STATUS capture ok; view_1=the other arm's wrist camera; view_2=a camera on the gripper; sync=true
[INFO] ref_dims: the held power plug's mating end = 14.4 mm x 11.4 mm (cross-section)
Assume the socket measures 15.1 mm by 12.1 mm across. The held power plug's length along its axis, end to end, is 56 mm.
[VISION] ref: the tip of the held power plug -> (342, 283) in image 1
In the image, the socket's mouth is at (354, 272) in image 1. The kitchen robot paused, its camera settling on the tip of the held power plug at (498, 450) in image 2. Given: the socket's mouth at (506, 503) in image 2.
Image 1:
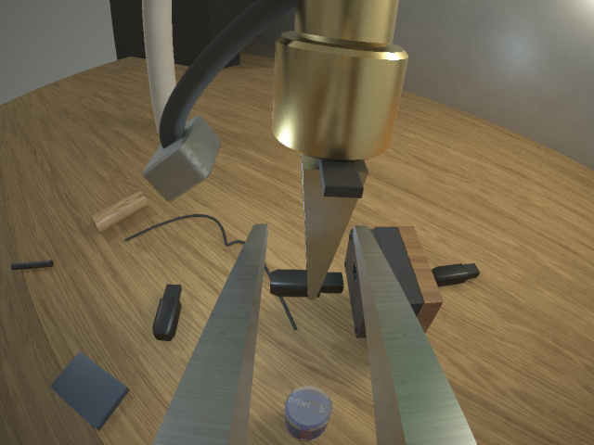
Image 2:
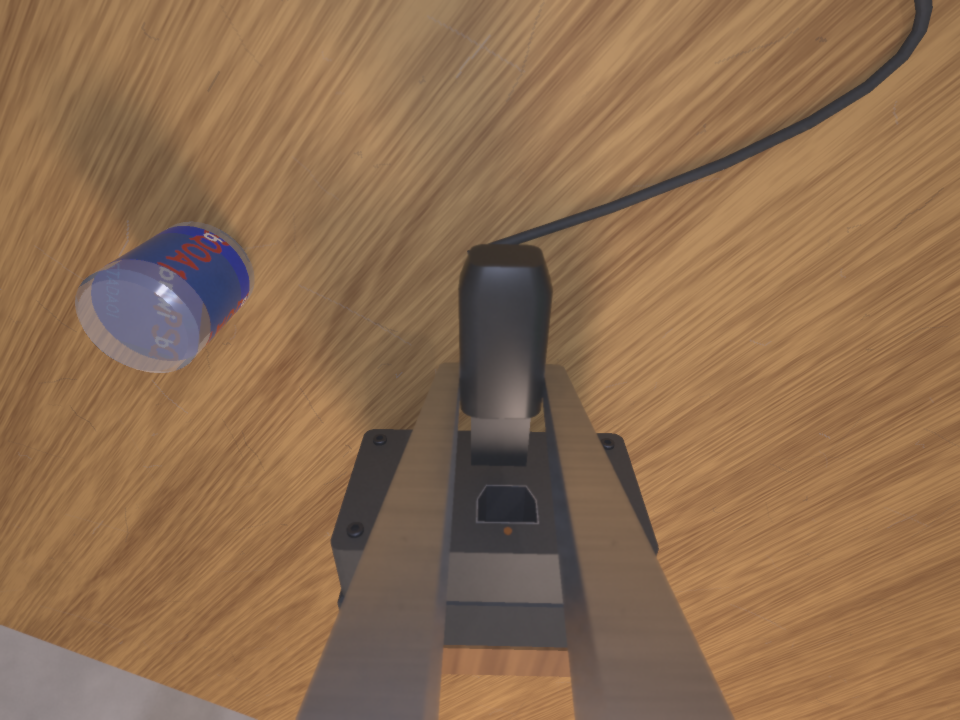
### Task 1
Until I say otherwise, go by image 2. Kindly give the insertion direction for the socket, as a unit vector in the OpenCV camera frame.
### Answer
[-0.01, 0.84, 0.54]
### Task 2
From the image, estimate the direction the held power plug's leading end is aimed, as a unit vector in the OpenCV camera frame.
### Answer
[-0.01, 0.82, 0.57]
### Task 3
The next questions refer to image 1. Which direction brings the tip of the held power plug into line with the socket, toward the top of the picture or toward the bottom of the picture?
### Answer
up
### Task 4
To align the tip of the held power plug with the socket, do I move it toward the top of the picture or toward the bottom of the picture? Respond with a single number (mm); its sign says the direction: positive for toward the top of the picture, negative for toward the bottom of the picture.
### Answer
8.4
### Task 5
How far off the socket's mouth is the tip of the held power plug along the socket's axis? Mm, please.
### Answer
9.0 mm
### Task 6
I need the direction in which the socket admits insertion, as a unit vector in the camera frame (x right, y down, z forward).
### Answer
[1.00, 0.00, 0.04]
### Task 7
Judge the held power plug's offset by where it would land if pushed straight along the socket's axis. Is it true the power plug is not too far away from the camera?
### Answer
No
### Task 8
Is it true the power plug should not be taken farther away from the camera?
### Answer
Yes
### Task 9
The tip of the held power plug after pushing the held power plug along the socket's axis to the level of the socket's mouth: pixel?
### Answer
(353, 283)
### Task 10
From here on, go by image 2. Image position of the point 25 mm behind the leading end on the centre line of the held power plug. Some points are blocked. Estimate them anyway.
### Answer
(501, 375)
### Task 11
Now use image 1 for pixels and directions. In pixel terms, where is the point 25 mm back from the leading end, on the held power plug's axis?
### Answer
(310, 283)
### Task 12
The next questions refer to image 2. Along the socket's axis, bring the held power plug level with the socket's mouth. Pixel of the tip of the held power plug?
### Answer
(497, 475)
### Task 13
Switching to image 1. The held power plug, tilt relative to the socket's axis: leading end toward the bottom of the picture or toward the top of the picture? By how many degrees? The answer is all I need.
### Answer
1° down
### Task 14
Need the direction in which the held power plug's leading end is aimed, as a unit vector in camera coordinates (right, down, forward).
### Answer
[1.00, 0.03, 0.05]
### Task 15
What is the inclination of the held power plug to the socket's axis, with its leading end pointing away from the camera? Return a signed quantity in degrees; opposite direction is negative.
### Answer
1
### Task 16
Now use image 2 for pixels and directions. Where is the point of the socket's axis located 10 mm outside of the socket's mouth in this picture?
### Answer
(508, 476)
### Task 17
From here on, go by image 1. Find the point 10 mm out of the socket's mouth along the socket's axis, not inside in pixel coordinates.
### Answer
(341, 273)
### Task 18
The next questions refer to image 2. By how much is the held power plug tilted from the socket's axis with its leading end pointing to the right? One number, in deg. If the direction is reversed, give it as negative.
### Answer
0
